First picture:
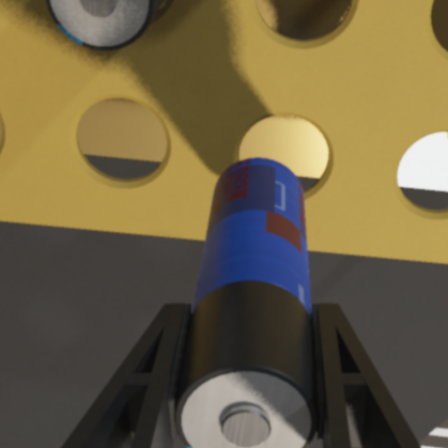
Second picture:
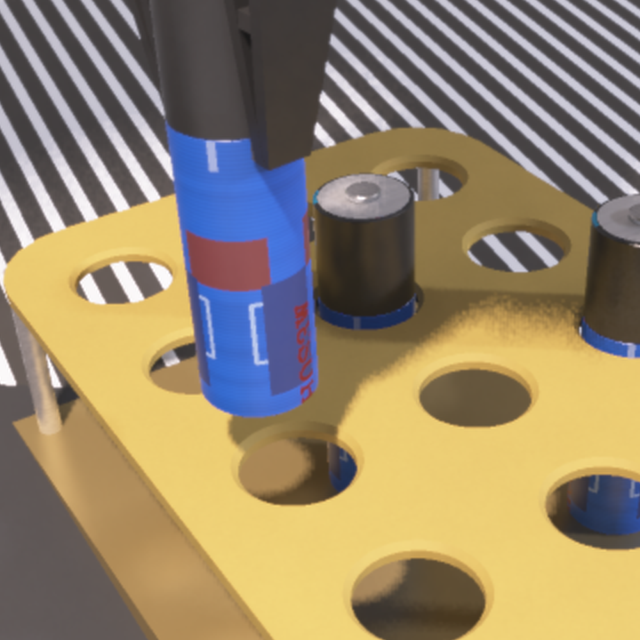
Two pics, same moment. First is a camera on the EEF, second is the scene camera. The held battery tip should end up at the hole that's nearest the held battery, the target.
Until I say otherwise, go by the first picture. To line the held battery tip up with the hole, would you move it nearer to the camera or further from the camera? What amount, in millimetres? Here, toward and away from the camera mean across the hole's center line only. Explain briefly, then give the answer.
The first picture: tip at (258, 198), hole at (283, 159)
The second picture: tip at (259, 383), hole at (297, 461)
Let g be the gap along the axis, d the offset away from the first picture's camera, and s the offset to the right in the first picture
s ≈ -5.0 mm
In the first picture it looks 7.7 mm out along the axis: 0.39 g + 0.92 d + 0.03 s = 7.7
In the second picture it looks 12.6 mm out along the axis: 0.77 g - 0.33 d - 0.54 s = 12.6
Solving: g = 14.0 mm, d = 2.6 mm
So: Nearer, 2.6 mm
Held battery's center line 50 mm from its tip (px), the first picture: (250, 351)
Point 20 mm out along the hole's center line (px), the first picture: (284, 200)
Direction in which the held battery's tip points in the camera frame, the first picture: [0.00, -0.49, 0.87]
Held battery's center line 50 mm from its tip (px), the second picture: (229, 76)
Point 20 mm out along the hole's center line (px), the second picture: (289, 359)
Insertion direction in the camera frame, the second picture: [0.05, 0.78, 0.62]
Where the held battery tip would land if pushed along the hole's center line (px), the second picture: (266, 452)
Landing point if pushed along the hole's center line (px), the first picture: (260, 170)
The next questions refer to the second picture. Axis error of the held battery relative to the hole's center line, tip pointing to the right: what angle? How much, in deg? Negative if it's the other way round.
0
